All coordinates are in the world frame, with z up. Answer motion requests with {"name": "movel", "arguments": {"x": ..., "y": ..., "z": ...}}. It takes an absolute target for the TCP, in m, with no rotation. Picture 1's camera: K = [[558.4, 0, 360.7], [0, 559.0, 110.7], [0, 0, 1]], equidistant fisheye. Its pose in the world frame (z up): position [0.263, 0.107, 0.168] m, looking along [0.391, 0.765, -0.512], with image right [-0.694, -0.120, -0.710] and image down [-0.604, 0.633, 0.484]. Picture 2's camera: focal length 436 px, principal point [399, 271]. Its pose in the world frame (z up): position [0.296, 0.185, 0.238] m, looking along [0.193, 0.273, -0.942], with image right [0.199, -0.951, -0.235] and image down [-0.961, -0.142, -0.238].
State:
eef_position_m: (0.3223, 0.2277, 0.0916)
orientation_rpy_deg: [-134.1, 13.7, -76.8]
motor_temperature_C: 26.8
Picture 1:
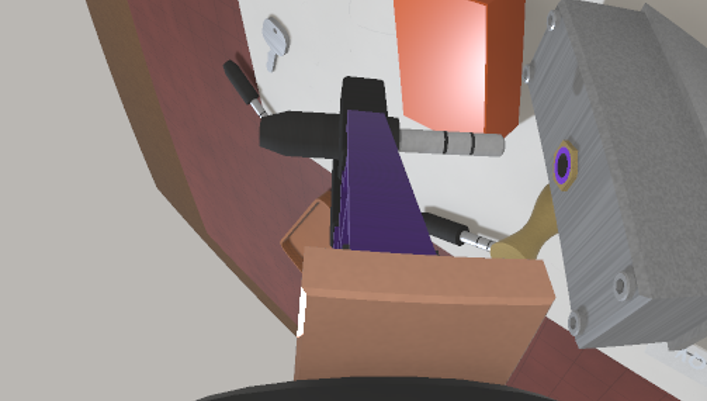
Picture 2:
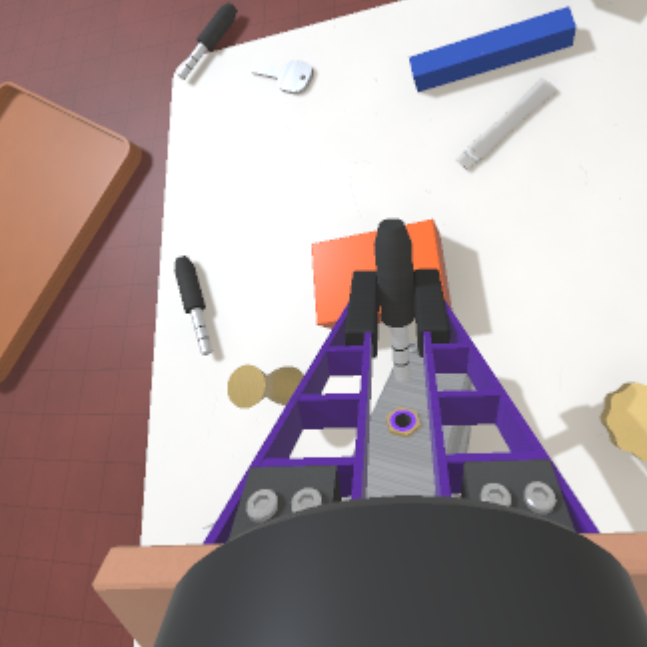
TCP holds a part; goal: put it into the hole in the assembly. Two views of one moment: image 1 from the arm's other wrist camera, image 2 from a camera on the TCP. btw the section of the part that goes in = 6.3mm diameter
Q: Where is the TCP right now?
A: (0.3223, 0.2277, 0.0916)
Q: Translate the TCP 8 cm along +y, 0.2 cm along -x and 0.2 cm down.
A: {"name": "movel", "arguments": {"x": 0.3203, "y": 0.3077, "z": 0.0896}}
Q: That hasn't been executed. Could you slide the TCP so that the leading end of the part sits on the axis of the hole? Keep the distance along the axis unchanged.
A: {"name": "movel", "arguments": {"x": 0.3177, "y": 0.2258, "z": 0.0963}}
